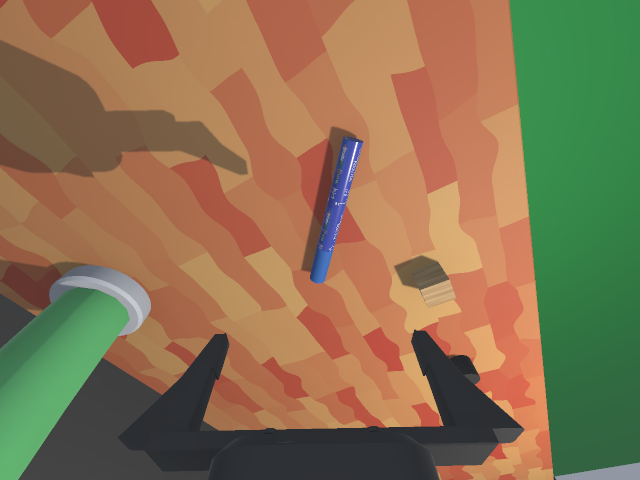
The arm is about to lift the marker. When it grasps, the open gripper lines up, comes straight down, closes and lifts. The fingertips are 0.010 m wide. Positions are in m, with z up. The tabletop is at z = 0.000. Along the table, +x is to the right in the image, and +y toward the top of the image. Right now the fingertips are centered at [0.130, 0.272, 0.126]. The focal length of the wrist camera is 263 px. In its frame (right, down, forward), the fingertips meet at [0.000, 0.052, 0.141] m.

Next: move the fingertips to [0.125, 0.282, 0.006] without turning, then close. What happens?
It's held firmly, and lifts cleanly.

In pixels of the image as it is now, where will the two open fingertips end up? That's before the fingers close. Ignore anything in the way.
[259, 218] and [368, 217]

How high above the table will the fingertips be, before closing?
0.006 m
